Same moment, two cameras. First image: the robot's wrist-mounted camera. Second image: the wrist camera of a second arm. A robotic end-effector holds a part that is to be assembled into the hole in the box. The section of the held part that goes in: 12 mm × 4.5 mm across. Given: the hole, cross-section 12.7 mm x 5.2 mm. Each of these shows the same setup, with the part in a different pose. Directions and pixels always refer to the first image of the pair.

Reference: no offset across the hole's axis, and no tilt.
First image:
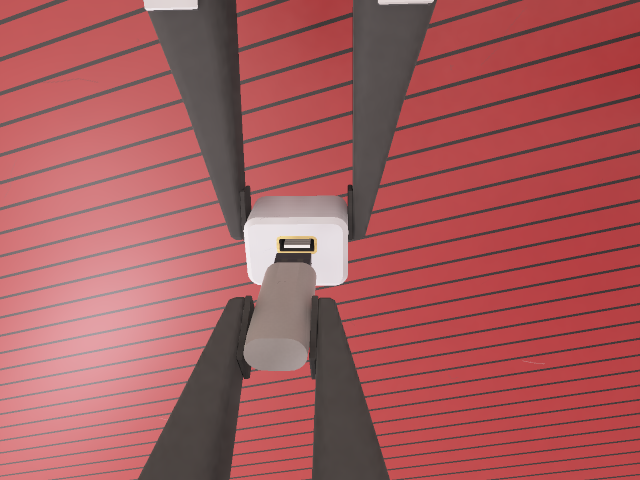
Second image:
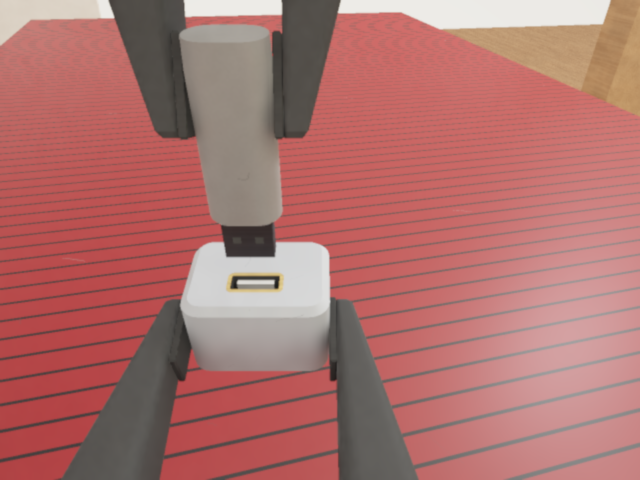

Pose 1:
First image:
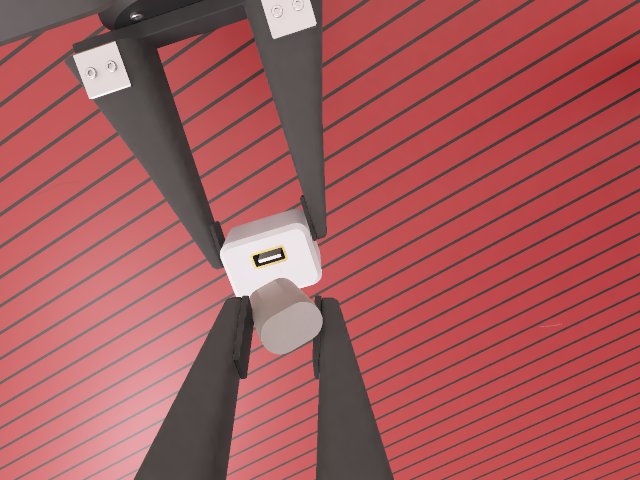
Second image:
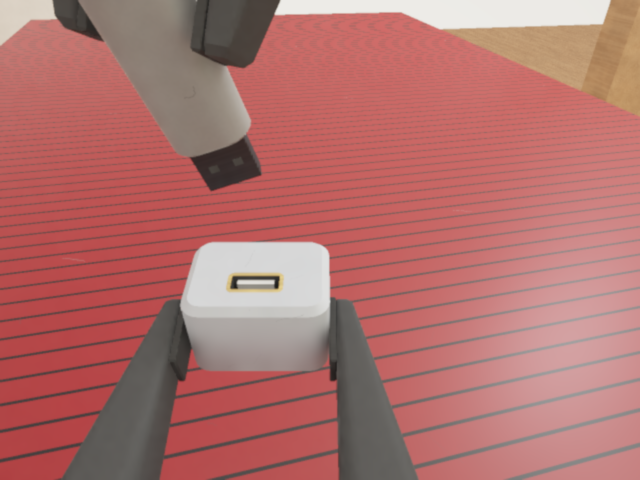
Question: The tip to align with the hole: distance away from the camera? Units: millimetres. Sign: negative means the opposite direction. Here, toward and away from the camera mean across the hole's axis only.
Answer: -0.4

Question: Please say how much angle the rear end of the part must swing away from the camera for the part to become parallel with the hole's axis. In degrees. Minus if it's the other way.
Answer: 16.7

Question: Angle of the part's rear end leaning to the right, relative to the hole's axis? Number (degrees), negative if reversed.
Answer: 7.4

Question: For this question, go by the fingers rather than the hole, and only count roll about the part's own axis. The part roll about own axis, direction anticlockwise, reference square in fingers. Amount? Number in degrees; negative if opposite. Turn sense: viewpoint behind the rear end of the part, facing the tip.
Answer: 27.4

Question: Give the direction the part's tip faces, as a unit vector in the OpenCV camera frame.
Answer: [-0.21, -0.06, 0.98]
